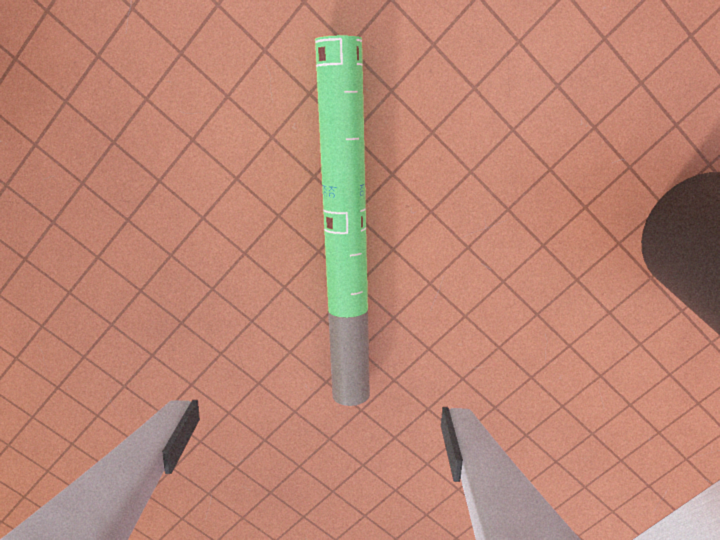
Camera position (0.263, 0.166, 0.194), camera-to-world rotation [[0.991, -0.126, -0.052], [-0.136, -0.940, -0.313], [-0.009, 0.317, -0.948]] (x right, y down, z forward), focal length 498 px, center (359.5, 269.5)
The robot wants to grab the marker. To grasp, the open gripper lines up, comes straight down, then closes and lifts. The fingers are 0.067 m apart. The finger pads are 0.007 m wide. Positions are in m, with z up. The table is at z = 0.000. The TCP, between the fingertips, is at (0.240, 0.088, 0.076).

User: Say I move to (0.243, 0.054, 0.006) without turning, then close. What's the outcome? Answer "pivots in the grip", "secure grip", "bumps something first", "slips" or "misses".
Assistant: secure grip
